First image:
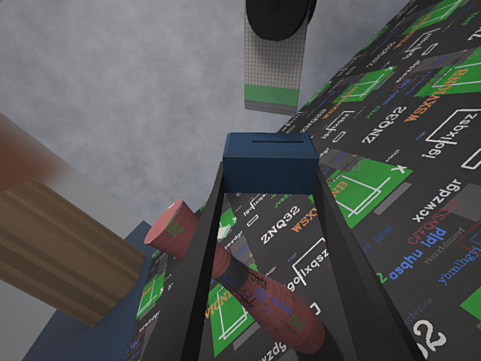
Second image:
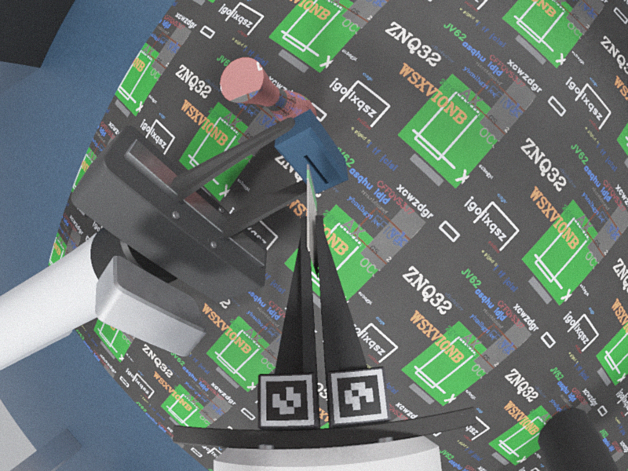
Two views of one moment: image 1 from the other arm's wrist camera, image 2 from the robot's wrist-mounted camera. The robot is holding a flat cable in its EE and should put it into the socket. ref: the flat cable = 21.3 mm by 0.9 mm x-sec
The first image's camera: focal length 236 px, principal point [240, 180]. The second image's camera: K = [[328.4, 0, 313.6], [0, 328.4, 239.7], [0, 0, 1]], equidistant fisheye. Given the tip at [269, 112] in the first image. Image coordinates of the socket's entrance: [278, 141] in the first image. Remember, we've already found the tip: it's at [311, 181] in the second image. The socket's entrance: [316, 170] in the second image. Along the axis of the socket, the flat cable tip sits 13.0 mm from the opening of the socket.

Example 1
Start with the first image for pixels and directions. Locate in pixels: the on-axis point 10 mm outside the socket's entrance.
[280, 119]
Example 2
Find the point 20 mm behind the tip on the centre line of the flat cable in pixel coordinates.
[272, 56]
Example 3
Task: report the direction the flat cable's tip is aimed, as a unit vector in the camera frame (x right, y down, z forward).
[0.01, 0.80, 0.60]
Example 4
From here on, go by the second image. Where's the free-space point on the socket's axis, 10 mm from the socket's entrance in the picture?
[317, 183]
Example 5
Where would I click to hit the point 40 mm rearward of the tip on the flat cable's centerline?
[312, 246]
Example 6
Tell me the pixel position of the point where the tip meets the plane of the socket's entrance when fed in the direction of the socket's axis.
[311, 165]
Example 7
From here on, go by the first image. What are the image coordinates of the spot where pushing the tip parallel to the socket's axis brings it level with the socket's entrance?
[267, 141]
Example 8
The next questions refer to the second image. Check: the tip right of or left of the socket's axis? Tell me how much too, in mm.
left, 3 mm
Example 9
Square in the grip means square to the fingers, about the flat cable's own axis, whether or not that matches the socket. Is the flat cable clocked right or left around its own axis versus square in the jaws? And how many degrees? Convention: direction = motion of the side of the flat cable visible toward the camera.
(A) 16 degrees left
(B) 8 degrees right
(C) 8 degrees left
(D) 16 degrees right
C
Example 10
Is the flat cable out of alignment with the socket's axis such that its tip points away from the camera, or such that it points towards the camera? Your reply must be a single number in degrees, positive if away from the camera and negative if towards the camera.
0
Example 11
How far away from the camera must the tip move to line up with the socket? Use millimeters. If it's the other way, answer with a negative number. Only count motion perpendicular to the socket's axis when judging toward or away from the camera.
4
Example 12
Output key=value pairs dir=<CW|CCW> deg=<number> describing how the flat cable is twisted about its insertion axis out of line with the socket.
dir=CW deg=22
